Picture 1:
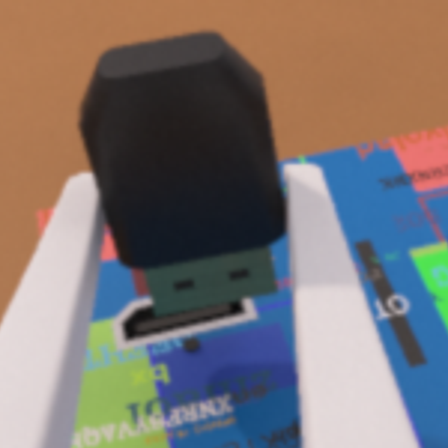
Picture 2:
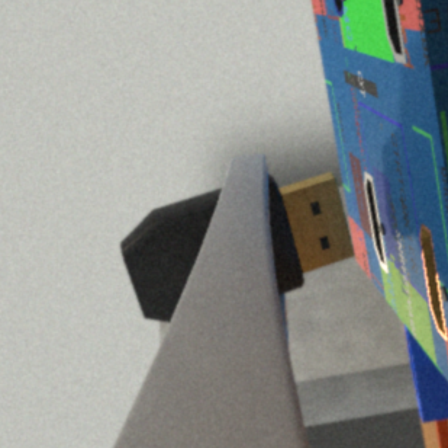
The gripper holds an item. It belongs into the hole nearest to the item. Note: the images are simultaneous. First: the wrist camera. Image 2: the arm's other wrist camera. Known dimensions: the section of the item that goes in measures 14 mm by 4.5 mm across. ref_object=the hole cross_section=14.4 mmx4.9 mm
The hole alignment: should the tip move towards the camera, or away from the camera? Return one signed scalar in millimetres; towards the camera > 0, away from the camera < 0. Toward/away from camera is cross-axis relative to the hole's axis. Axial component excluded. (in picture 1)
-3
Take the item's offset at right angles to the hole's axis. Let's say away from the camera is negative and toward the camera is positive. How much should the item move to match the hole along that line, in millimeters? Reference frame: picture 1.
-3 mm
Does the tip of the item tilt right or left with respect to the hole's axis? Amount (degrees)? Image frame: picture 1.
5° right
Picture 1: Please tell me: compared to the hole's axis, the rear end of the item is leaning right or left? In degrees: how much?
5° left
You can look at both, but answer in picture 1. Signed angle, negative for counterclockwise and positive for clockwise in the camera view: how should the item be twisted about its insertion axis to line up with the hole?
-8°
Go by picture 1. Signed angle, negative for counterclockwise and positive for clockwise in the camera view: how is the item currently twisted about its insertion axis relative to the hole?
8°
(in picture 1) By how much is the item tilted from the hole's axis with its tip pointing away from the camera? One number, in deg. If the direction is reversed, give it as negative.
1
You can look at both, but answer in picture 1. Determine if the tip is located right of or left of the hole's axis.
right
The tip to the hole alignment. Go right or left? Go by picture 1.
left
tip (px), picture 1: (216,291)
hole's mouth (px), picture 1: (182,312)
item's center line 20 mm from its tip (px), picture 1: (185,159)
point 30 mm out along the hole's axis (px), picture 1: (158,111)
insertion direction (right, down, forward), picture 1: [0.02, 0.83, 0.56]
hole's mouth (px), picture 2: (374,220)
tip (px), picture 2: (342,211)
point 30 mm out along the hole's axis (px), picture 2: (194,262)
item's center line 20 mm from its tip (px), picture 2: (221,251)
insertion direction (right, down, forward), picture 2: [0.96, -0.20, 0.19]
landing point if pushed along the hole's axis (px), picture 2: (376,203)
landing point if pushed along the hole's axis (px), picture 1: (219,326)
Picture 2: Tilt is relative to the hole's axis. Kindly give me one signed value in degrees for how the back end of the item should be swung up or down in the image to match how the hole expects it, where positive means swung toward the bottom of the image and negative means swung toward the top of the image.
-5°
